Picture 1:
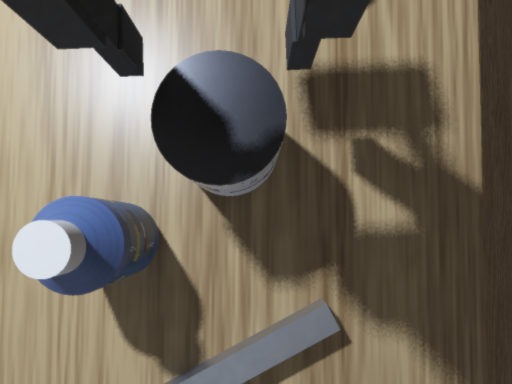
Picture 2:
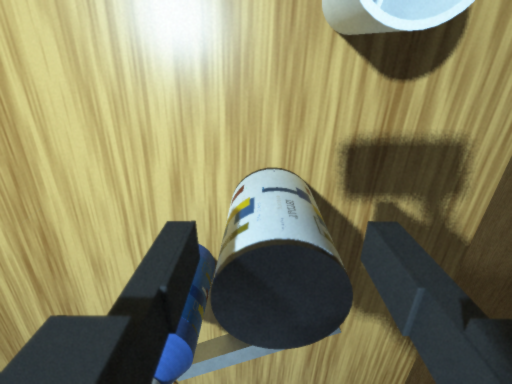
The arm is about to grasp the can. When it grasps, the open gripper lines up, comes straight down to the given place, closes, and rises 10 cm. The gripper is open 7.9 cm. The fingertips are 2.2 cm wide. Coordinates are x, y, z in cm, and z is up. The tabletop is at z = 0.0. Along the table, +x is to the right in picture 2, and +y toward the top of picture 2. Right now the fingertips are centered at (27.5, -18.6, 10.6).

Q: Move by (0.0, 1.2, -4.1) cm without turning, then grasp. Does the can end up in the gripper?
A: No.
